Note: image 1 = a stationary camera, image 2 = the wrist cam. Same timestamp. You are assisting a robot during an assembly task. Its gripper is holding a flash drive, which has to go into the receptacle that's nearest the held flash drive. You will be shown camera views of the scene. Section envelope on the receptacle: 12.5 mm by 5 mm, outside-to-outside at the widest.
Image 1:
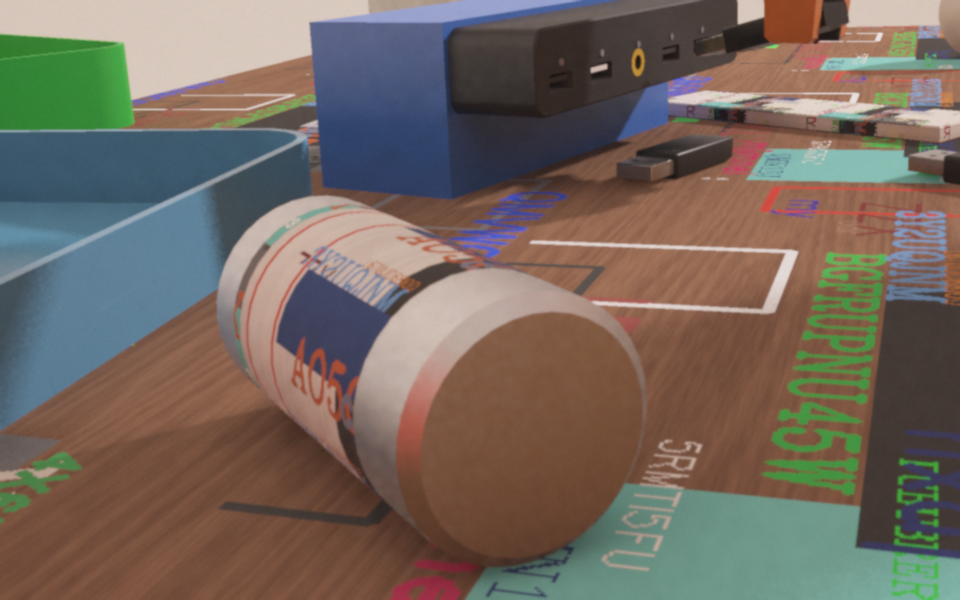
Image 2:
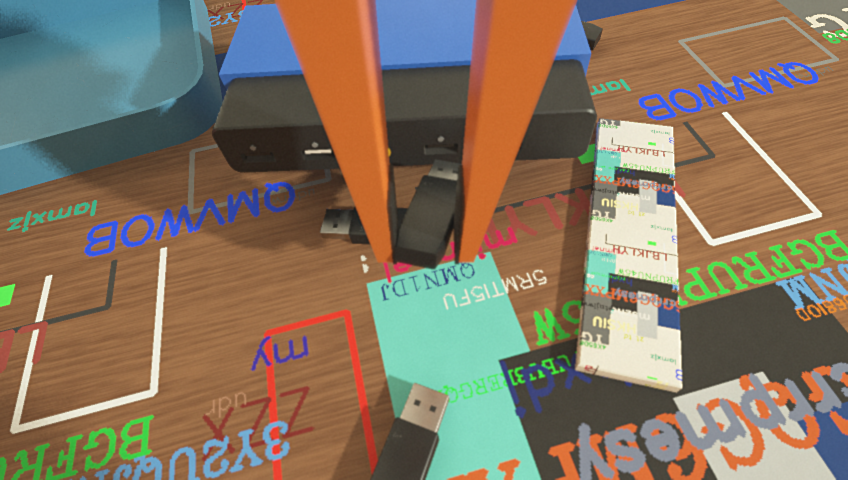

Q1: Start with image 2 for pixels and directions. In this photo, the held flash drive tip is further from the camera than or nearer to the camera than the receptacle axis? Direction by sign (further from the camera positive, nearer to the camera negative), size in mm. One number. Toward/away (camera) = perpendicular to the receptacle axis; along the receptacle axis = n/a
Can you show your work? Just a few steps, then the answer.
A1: Image 2: tip at [450, 167], receptacle at [441, 149]
Image 1: tip at [706, 48], receptacle at [671, 53]
Let g be the gap along the axis, d the offset away from image 2's camera, and s the offset to the right in image 2
s ≈ 3.3 mm
In image 2 it looks 6.4 mm out along the axis: 0.71 g + 0.7 d - 0.01 s = 6.4
In image 1 it looks -1.8 mm across the axis (down is positive): 0.99 d - 0.11 s = -1.8
Solving: g = 10.5 mm, d = -1.5 mm
=> -1.5
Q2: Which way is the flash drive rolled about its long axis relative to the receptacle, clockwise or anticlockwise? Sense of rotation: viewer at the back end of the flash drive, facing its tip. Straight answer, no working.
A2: Clockwise
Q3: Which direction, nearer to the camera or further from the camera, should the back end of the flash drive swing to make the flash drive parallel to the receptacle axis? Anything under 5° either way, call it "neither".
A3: Further
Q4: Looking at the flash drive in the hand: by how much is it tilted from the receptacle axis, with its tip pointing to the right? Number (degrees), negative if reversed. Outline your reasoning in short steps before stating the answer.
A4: Tip at [450, 167]
30 mm back along its center line: [430, 220]
If it were straight, that would be at [453, 237]
The difference has a component of 22.6 px to the left
At about 3.2 px/mm, that's 22.6 / 3.2 = 7.1 mm
Its back end leans asin(7.1 / 30) = 14° that way, so its tip points to the right
=> +14
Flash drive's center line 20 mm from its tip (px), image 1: [758, 34]
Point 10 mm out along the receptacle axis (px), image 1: [700, 54]
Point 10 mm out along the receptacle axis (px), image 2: [441, 169]
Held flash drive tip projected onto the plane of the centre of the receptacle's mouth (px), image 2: [450, 145]
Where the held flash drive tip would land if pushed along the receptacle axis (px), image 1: [675, 48]
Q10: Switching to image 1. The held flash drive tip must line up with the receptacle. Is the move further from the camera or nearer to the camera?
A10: Nearer
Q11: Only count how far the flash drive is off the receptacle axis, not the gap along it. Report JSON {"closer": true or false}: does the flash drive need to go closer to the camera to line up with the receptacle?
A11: {"closer": true}
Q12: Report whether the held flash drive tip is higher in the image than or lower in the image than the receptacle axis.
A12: Higher
